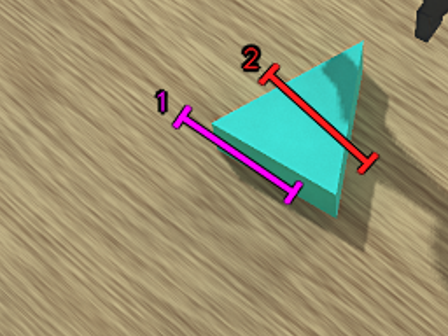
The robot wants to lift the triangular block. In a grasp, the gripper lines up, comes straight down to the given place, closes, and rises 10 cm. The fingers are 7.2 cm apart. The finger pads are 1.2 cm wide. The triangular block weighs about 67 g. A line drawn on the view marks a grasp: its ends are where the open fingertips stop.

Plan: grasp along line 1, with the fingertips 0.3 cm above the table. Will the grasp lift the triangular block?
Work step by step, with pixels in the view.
Open fingertips: (182, 116) and (293, 192)
Way in: a finger hits the triangular block at (303, 176).
Answer: No
